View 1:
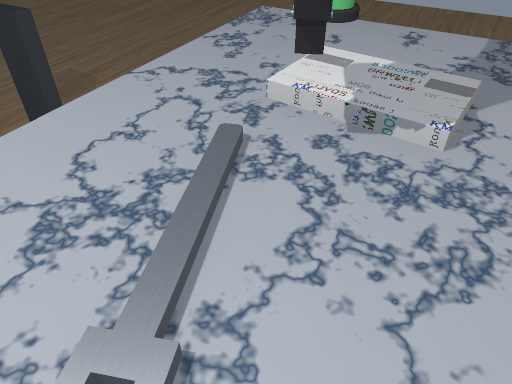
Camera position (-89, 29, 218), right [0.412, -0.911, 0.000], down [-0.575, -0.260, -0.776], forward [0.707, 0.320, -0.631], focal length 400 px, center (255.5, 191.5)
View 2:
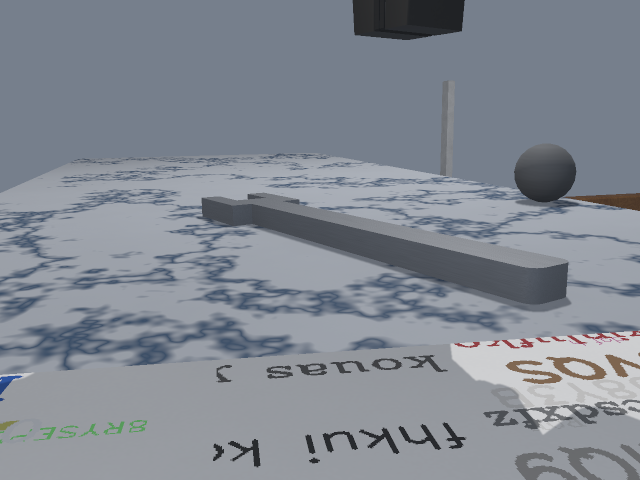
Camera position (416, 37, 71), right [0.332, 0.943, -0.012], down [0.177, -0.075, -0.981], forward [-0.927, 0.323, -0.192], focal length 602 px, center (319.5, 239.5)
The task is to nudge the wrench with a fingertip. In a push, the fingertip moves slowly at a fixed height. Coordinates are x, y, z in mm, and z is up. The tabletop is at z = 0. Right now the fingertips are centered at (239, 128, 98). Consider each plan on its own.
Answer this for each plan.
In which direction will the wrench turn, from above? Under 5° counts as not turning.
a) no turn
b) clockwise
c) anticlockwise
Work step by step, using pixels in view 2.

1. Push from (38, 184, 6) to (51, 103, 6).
Center of mass: (326, 227)
Path: (341, 218) to (225, 230)
Looking along the push, its line passes 30 mm right of the center of mass.
Pushing on the right turns it counterclockwise.
Answer: c

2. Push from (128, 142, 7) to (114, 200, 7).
Center of mass: (326, 227)
Path: (328, 246) to (416, 233)
Looking along the push, its line passes 50 mm right of the center of mass.
Pushing on the right turns it counterclockwise.
Answer: c

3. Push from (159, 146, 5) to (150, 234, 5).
Center of mass: (326, 227)
Path: (358, 262) to (504, 244)
Looking along the push, its line passes 86 mm right of the center of mass.
Pushing on the right turns it counterclockwise.
Answer: c

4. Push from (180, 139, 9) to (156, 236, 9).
Center of mass: (326, 227)
Path: (363, 265) to (515, 239)
Looking along the push, its line passes 100 mm right of the center of mass.
Pushing on the right turns it counterclockwise.
Answer: c

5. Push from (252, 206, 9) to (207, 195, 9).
Center of mass: (326, 227)
Path: (610, 291) to (508, 266)
The line of the push goes through the center of mass.
That leaves almost no lever to turn it.
Answer: a

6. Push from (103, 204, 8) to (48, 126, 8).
Center of mass: (326, 227)
Path: (412, 228) to (262, 223)
Looking along the push, its line passes 1 mm left of the center of mass.
That leaves almost no lever to turn it.
Answer: a
